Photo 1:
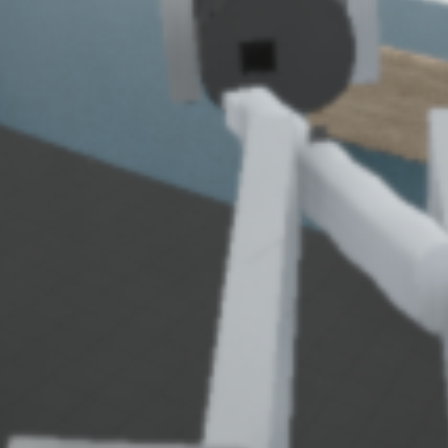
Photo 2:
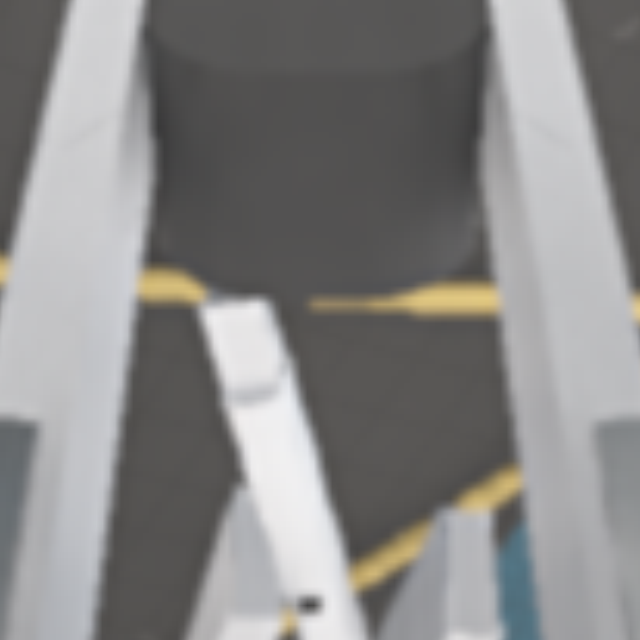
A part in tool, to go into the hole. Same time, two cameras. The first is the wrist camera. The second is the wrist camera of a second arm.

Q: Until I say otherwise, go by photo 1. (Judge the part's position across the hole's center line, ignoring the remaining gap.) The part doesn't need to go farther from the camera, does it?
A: No, it doesn't.
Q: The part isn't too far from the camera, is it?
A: Yes, it is.
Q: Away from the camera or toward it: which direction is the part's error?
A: Away from the camera.
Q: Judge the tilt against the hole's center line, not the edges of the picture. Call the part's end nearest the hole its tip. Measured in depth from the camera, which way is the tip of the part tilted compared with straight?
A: Away from the camera
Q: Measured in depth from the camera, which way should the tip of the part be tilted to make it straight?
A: Toward the camera
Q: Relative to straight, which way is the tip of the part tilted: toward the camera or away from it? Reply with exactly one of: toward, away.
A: away
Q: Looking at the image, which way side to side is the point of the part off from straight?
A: Left
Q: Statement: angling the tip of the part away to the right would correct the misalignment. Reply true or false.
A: true
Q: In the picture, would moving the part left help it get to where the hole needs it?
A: No
